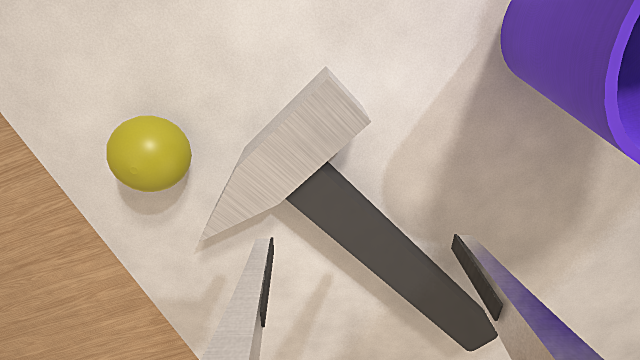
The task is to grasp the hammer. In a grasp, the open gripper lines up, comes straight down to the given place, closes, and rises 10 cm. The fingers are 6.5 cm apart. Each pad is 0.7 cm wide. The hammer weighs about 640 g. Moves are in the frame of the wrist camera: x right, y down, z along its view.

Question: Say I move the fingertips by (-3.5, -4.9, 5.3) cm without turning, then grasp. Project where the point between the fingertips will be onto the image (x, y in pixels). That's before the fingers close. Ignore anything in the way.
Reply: (283, 129)

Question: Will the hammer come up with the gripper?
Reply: No.
